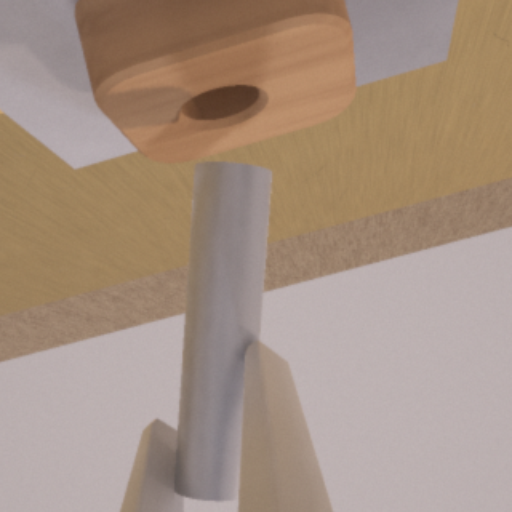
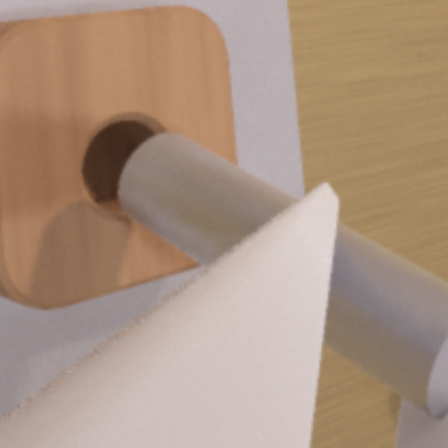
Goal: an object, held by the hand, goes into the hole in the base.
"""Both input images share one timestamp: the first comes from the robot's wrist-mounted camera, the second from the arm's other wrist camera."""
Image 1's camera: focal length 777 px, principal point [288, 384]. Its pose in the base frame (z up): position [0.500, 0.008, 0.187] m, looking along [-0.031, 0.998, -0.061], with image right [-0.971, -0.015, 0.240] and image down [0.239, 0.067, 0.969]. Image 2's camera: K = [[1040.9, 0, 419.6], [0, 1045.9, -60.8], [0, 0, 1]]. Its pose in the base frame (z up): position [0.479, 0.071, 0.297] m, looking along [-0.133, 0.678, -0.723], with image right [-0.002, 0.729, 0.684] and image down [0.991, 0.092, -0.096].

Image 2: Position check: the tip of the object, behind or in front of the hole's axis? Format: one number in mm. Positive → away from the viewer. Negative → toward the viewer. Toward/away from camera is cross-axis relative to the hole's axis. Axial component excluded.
-1.4
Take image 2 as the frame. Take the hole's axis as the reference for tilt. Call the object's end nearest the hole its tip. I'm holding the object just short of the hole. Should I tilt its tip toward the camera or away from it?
Away from the camera.
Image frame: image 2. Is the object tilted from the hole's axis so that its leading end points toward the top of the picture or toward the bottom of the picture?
Up
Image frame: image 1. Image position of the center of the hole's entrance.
[222, 108]
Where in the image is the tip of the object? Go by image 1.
[233, 169]
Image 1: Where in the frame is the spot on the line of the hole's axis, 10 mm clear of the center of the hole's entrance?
[233, 155]
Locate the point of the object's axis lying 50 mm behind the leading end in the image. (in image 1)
[216, 412]
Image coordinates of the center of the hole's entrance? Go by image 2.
[128, 166]
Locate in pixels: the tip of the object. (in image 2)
[157, 176]
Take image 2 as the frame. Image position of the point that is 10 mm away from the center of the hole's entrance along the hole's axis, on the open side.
[156, 169]
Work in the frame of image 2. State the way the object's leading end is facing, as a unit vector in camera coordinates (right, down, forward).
[-0.76, -0.23, 0.60]
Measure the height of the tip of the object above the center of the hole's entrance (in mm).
13.4 mm
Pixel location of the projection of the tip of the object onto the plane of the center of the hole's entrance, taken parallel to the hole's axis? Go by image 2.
[120, 171]
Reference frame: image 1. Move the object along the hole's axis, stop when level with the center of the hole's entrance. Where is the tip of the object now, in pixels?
[218, 106]
